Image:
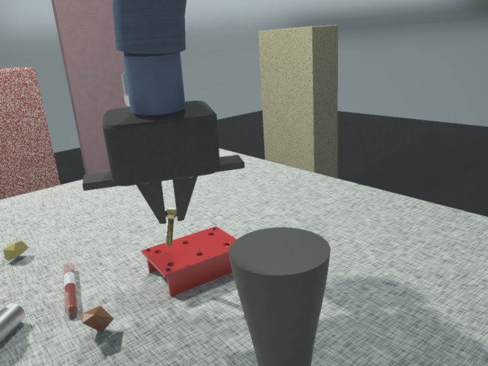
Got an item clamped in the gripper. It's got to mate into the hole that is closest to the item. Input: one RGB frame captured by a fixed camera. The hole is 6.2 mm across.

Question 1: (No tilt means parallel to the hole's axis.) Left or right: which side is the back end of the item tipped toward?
Right

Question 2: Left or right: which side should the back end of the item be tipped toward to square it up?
Left

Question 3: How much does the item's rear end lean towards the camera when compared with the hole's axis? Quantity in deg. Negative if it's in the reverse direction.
20
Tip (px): [168, 244]
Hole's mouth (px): [171, 264]
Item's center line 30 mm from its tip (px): [170, 219]
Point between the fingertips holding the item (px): [172, 221]
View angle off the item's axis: 45 deg
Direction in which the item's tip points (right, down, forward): [-0.16, 0.80, 0.58]
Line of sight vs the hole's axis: 62 deg
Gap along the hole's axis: 17.1 mm
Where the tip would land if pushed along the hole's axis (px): [171, 261]
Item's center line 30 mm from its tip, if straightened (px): [164, 213]
